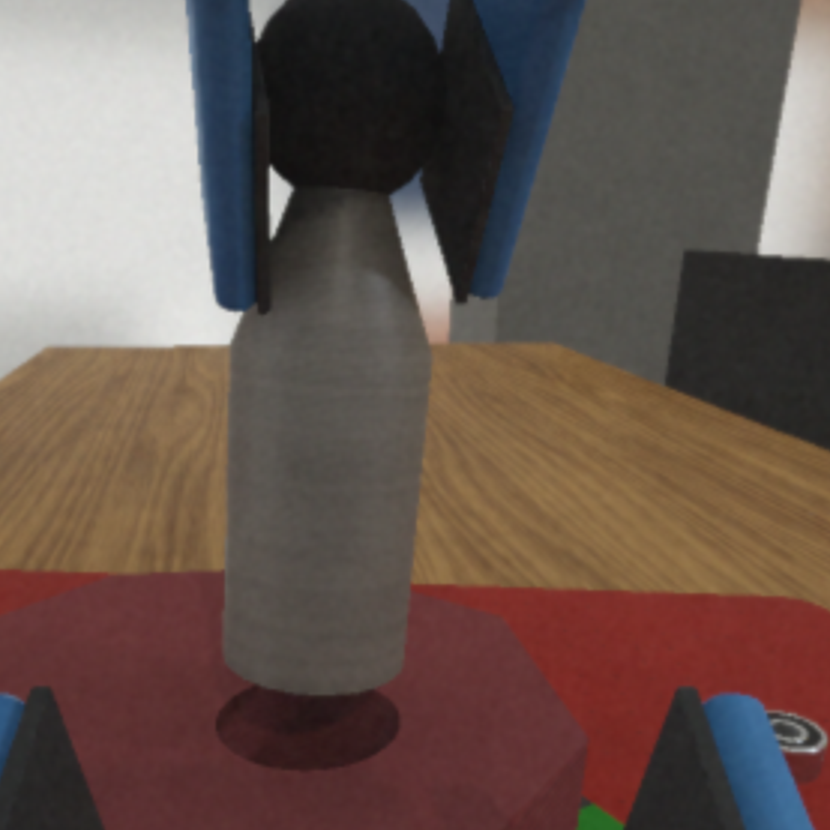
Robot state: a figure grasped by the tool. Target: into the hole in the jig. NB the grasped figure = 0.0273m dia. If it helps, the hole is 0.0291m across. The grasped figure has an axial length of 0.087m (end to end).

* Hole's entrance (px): [308, 718]
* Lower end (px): [313, 657]
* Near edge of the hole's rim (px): [308, 770]
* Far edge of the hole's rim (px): [308, 675]
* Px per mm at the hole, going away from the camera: 3.2
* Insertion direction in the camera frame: [-0.01, 0.92, 0.40]

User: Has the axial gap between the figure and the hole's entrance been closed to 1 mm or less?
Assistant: No
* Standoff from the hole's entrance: 11.4 mm
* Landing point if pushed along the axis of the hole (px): [314, 723]
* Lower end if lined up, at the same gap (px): [307, 654]
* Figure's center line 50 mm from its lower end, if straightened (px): [309, 312]

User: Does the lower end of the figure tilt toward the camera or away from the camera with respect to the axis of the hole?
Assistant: Toward

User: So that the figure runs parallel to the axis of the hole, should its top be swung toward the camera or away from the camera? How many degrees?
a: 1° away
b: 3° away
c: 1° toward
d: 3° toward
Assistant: d

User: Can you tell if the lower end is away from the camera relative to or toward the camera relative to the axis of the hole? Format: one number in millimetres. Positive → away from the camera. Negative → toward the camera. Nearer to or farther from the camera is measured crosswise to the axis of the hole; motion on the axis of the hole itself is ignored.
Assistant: -1.3

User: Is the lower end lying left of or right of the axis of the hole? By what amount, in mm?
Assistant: Right, 1.0 mm

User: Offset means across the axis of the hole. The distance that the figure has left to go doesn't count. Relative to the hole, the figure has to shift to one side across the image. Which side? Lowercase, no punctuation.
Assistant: left

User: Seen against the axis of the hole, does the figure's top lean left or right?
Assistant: Right

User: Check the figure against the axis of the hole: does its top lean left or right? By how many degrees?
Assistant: Right, 4°
